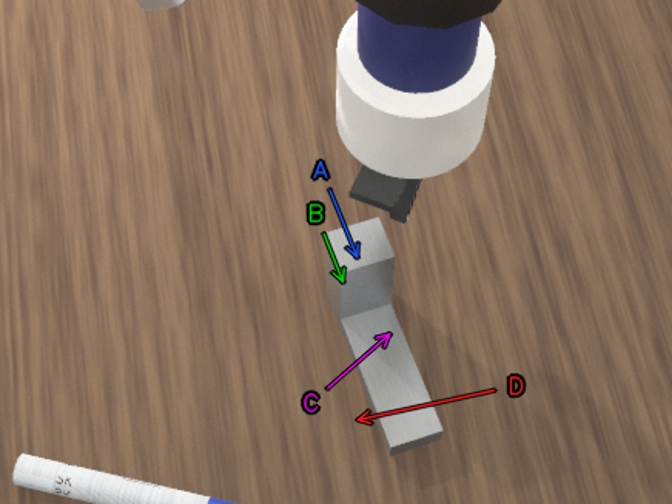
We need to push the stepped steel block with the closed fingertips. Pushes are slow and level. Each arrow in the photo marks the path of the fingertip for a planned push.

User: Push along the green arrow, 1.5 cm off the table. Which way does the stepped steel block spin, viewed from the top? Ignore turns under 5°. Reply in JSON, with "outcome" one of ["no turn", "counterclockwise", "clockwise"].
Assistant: {"outcome": "no turn"}
